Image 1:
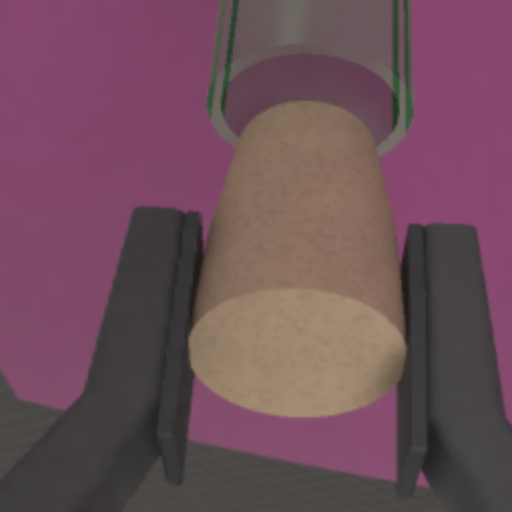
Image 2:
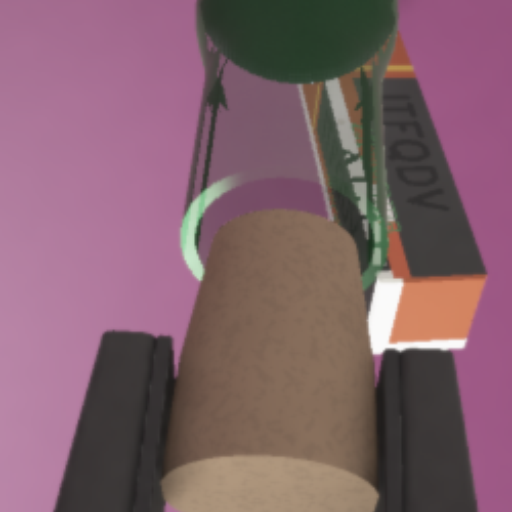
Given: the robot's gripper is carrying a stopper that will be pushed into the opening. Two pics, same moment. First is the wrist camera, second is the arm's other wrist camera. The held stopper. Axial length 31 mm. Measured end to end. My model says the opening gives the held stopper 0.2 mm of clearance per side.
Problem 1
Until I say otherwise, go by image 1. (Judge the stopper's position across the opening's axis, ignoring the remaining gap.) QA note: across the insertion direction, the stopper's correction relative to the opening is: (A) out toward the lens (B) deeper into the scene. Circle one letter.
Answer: A
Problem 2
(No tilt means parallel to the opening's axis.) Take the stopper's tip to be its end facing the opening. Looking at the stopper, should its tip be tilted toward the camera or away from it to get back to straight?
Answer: toward
